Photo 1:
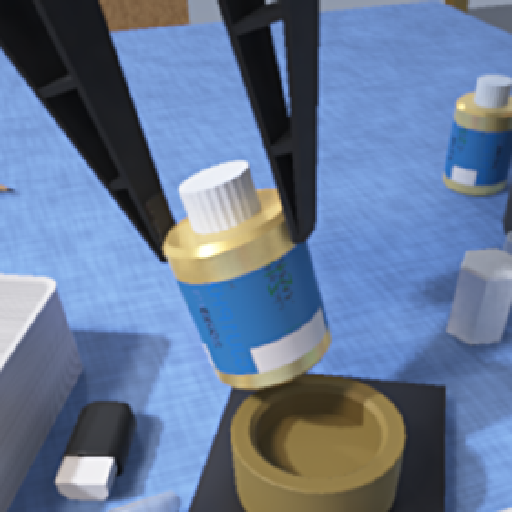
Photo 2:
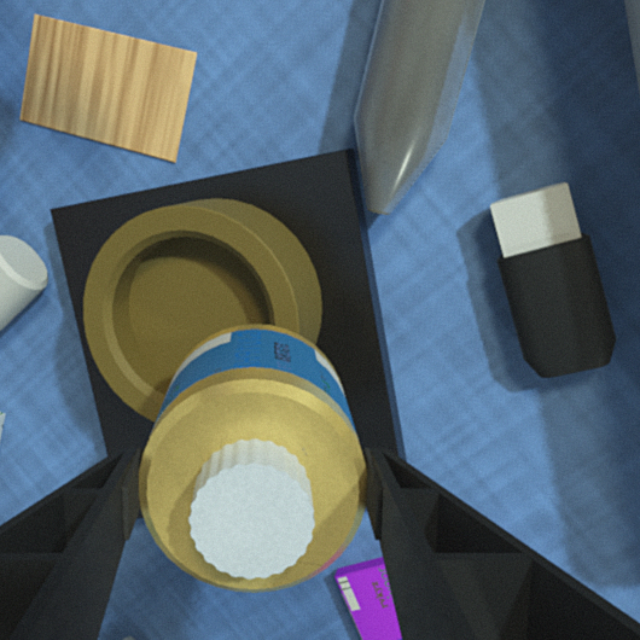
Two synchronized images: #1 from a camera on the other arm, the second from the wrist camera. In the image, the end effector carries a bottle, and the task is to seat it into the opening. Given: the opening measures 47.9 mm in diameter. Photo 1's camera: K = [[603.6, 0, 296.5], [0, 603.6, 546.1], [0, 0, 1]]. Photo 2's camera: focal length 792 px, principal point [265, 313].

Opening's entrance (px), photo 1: [318, 428]
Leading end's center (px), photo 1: [274, 357]
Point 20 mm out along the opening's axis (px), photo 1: [320, 383]
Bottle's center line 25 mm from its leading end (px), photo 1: [253, 294]
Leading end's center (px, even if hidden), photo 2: [256, 408]
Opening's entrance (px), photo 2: [186, 322]
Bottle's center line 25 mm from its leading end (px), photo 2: [254, 444]
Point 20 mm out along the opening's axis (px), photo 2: [156, 340]
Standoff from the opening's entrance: 12.8 mm
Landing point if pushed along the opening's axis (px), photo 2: [270, 393]
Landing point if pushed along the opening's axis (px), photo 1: [275, 384]
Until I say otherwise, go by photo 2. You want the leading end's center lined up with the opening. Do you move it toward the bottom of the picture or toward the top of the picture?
Up
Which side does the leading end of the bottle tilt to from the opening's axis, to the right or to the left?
Left
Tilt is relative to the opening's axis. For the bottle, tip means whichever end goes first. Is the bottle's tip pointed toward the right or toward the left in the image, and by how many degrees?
Toward the left, 17°
